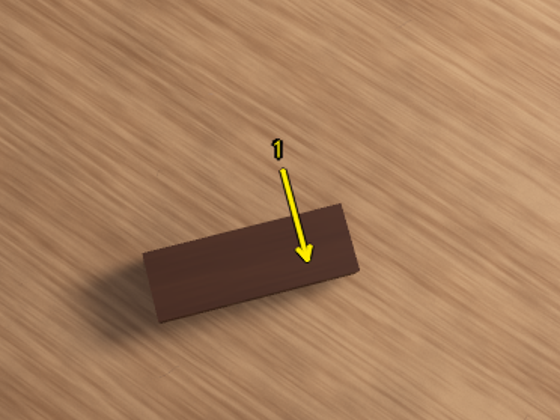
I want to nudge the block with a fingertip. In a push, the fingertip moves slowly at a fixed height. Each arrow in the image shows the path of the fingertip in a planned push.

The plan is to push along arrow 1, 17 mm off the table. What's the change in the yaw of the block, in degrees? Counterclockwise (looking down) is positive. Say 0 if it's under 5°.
-30

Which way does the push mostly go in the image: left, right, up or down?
down

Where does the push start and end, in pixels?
From [283, 170] to [307, 259]
